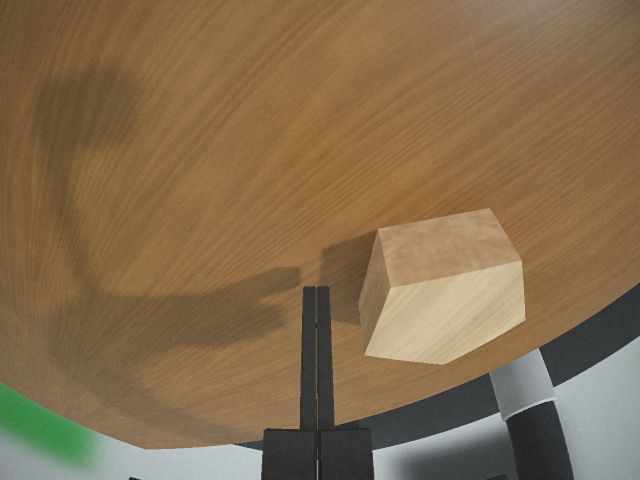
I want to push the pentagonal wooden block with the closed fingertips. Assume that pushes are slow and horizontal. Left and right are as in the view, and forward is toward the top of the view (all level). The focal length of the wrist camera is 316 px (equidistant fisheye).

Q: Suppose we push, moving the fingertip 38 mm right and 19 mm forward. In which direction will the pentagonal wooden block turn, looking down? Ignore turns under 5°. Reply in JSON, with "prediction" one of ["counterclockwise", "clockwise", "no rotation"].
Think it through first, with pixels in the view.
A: The push goes from (316, 294) to (411, 263).
In the view, it goes mostly right.
The center of mass is at (443, 296).
The push's line passes above the center of mass.
Pushing right, above the center of mass, turns it clockwise.
Answer: {"prediction": "clockwise"}
